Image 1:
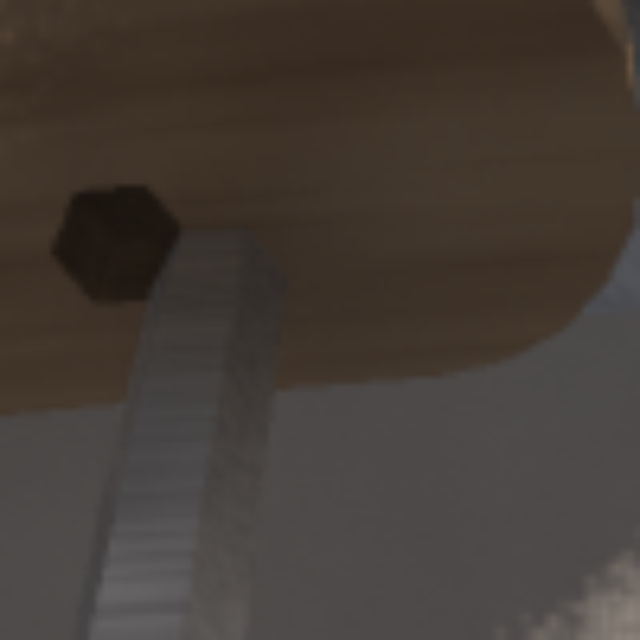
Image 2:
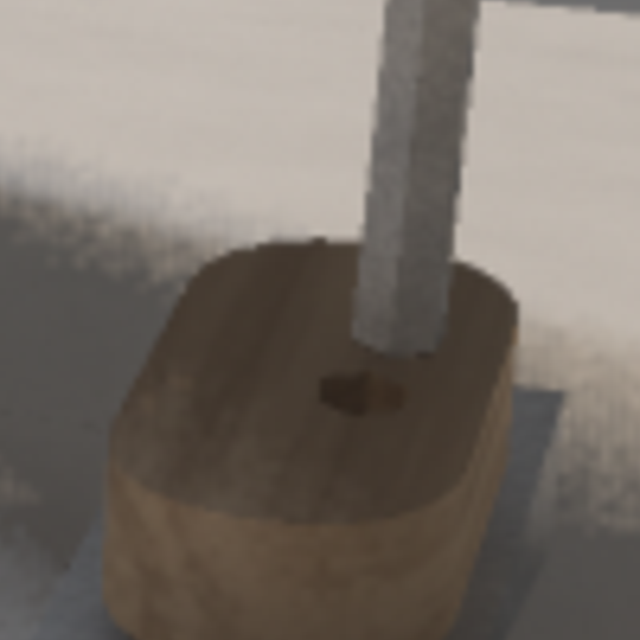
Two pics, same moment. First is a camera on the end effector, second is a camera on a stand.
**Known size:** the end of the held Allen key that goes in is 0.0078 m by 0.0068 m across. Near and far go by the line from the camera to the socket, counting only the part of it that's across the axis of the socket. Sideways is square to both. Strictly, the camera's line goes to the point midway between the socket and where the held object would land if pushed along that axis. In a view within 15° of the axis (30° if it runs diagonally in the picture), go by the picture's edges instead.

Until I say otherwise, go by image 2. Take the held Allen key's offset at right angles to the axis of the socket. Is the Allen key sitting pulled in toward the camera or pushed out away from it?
Pushed out away from the camera, 5.6 mm.
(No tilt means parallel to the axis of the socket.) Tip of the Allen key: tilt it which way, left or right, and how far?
2° to the right
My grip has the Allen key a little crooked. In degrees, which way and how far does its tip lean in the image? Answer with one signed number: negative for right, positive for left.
2°
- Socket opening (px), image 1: (119, 245)
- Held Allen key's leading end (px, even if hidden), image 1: (220, 280)
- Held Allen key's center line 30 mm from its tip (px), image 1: (168, 571)
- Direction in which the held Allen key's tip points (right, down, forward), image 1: [-0.09, -0.62, 0.78]
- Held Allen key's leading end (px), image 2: (397, 341)
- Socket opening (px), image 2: (360, 393)
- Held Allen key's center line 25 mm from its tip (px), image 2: (428, 48)
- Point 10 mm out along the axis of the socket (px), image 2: (368, 278)
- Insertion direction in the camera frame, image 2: [-0.05, 0.92, 0.39]
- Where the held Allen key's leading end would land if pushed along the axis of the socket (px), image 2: (395, 366)
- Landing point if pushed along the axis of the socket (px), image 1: (225, 264)
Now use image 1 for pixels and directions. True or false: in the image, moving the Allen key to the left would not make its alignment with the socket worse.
True
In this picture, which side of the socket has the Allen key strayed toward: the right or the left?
It has strayed toward the right.
